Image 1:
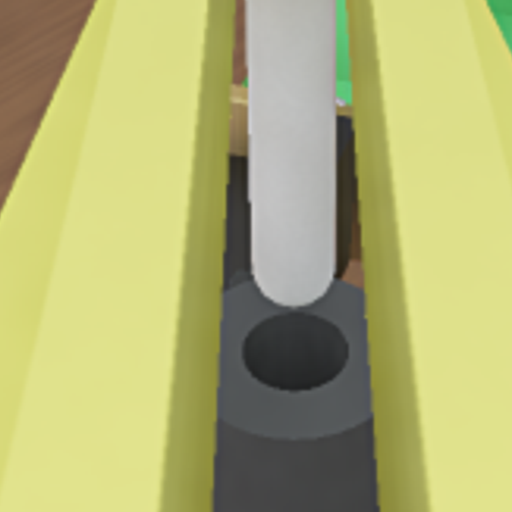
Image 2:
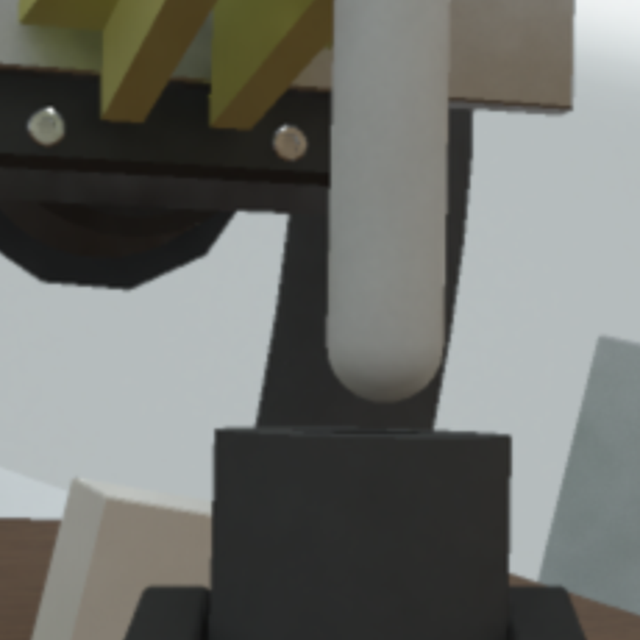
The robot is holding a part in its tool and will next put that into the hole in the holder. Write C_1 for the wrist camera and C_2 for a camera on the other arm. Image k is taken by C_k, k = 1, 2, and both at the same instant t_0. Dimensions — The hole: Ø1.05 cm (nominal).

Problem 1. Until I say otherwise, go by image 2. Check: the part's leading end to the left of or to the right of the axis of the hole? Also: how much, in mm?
right, 1 mm
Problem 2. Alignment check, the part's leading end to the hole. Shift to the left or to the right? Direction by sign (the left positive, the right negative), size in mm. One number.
+1
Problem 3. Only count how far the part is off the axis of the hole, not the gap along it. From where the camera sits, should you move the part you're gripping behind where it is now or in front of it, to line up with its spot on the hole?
Behind
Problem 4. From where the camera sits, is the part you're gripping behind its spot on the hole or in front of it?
In front
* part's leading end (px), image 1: (294, 295)
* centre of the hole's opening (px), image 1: (295, 350)
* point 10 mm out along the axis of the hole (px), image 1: (294, 268)
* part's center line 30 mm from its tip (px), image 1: (291, 38)
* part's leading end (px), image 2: (383, 401)
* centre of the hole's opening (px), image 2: (362, 432)
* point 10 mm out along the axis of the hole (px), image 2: (365, 297)
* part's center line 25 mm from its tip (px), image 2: (391, 51)
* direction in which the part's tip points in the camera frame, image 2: [-0.02, 1.00, -0.03]
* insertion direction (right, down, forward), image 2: [-0.02, 1.00, -0.03]
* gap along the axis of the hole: 2 mm
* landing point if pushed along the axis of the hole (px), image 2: (383, 434)
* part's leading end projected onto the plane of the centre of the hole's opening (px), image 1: (294, 313)
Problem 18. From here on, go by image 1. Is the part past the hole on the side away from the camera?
Yes
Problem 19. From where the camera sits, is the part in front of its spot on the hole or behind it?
behind
